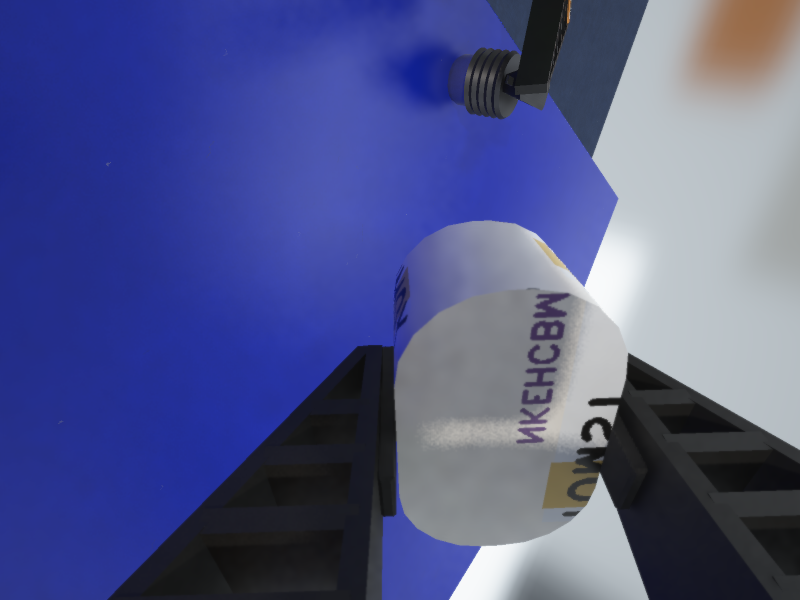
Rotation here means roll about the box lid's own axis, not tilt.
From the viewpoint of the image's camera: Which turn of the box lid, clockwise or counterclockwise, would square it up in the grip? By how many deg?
0 degrees

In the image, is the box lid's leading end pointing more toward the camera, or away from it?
away

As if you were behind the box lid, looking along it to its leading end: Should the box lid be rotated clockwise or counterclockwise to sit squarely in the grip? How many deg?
0 degrees
